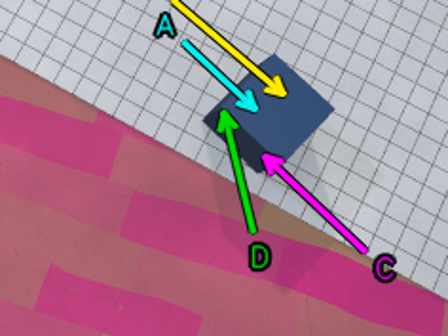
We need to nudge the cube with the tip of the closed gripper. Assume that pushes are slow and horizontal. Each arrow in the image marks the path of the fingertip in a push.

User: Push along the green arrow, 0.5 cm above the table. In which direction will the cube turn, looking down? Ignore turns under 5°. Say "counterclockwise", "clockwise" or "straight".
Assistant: clockwise

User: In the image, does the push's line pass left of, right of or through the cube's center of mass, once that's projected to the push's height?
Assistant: Left of it

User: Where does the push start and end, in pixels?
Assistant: From (253, 231) to (224, 113)
